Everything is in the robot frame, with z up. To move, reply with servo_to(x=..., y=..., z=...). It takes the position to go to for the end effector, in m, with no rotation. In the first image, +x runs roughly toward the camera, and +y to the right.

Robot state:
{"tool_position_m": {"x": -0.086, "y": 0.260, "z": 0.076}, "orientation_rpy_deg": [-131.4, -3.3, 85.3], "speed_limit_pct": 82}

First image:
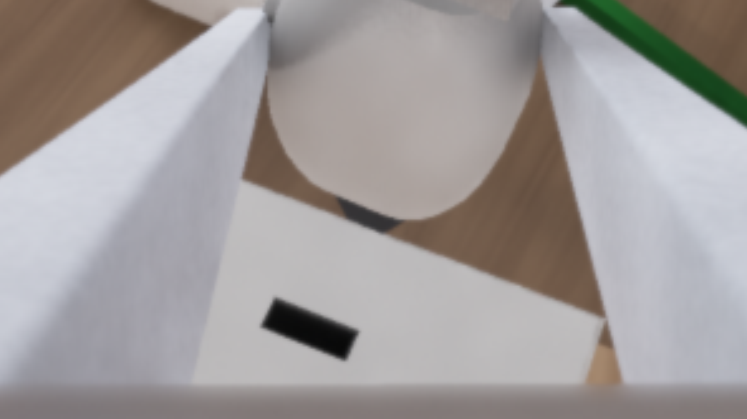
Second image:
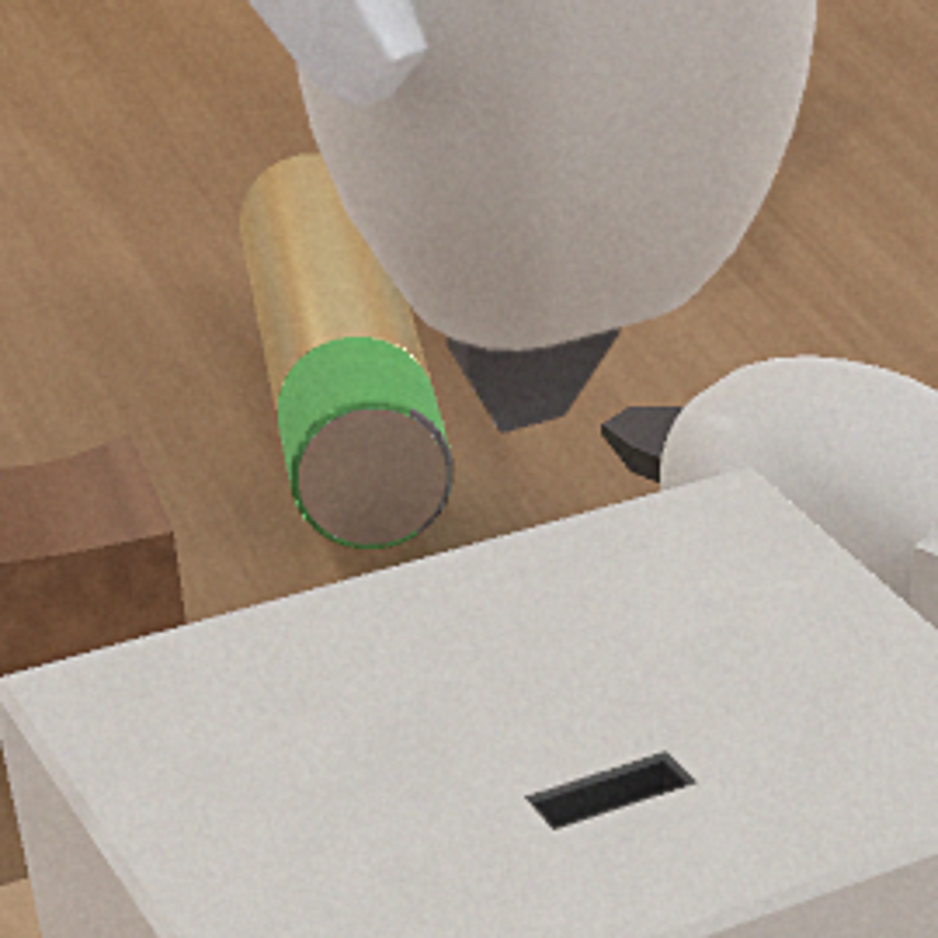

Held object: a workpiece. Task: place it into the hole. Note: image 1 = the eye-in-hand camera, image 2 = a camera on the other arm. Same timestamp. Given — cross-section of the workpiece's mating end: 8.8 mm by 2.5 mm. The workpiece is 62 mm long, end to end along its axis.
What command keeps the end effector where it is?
servo_to(x=-0.086, y=0.260, z=0.076)

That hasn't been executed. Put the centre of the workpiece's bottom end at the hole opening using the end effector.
servo_to(x=-0.088, y=0.255, z=0.050)
